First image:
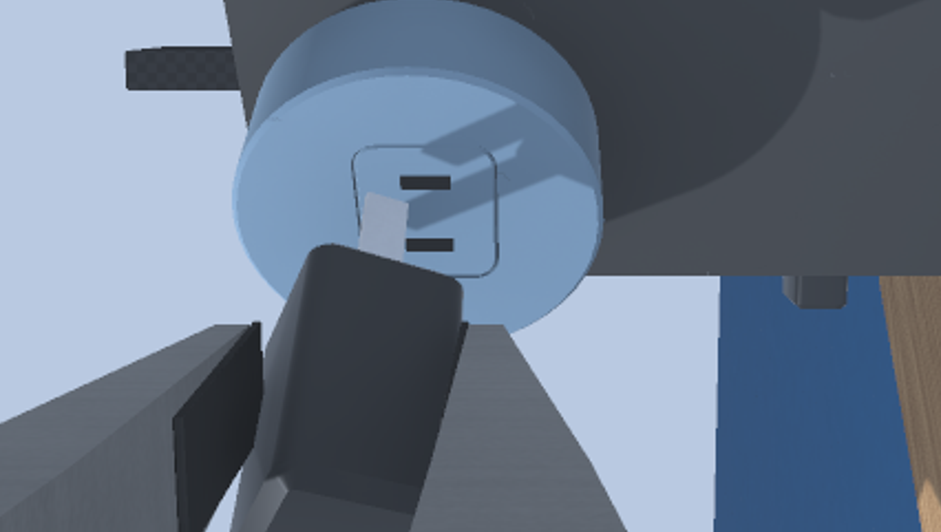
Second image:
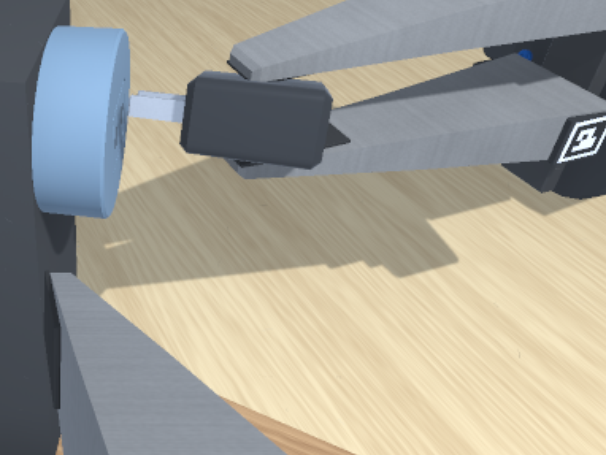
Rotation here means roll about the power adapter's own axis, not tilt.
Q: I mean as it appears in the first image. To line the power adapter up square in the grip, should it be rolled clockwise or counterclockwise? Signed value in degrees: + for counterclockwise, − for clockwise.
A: 23.5

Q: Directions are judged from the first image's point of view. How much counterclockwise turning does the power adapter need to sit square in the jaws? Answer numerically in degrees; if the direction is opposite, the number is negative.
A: 23.5
